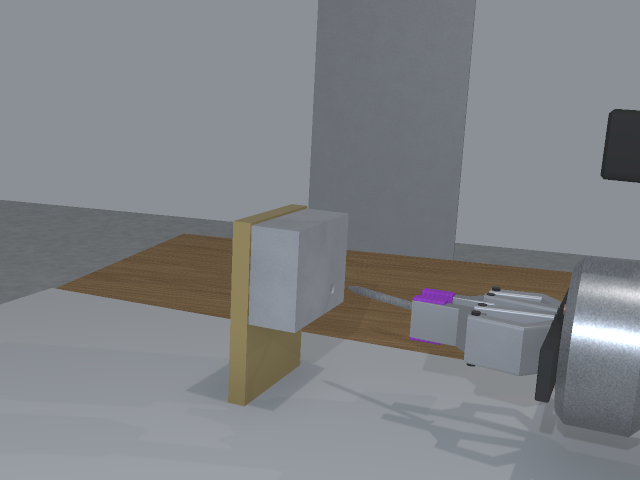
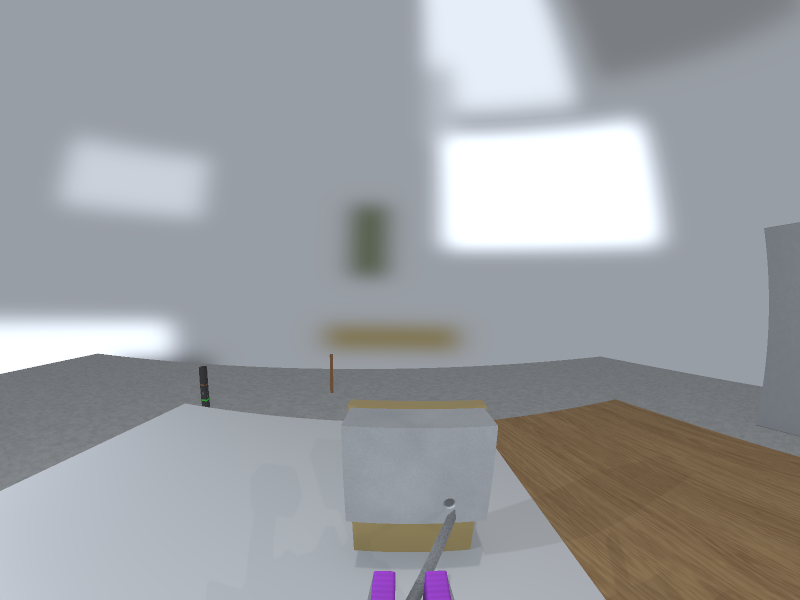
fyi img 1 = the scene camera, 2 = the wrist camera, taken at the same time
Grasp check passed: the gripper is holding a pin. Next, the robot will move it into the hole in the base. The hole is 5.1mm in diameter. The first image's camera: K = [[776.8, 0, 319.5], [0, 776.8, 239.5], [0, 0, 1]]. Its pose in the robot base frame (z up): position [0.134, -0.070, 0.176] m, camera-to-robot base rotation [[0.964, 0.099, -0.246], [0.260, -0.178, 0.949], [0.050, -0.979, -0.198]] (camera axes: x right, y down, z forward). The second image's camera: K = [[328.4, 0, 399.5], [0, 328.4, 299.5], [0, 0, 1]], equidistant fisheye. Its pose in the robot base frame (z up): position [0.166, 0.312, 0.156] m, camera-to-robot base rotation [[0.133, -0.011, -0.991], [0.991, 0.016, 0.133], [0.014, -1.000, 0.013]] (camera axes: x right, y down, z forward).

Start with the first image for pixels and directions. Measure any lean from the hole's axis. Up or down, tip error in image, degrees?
Up 6.0°
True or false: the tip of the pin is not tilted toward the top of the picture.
False
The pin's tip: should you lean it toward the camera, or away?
toward
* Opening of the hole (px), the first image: [332, 288]
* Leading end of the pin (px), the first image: [347, 286]
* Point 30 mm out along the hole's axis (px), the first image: [381, 296]
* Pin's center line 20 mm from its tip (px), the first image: [373, 294]
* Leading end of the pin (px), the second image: [454, 510]
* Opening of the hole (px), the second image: [449, 503]
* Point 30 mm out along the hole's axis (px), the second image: [458, 542]
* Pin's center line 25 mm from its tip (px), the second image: [440, 542]
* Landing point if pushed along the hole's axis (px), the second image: [452, 500]
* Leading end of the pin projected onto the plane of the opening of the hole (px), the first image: [333, 284]
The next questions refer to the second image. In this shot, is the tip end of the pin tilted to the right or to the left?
It's tilted to the right.
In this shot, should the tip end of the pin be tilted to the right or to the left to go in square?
It should be tilted to the left.
